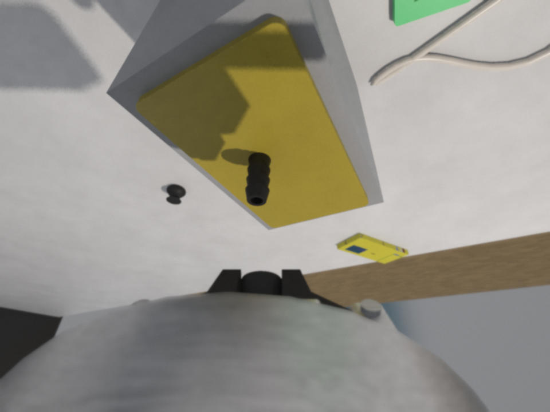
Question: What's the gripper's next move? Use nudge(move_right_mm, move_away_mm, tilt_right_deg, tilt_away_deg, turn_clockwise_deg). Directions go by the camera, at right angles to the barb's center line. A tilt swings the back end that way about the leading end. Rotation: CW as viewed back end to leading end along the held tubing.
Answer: nudge(-3.4, 0.8, -1, 6, 0)
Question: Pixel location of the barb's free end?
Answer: (256, 200)
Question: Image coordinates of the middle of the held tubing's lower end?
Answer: (261, 279)
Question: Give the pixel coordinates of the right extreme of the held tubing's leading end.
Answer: (281, 279)
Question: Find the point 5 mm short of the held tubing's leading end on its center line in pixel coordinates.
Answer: (261, 294)
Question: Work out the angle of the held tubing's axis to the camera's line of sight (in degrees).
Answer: 66
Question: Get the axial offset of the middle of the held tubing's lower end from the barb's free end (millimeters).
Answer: 30.3
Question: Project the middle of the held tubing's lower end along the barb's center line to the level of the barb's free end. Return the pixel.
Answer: (265, 200)
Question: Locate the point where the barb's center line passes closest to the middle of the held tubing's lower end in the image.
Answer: (250, 279)
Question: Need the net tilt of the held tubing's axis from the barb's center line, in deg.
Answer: 6
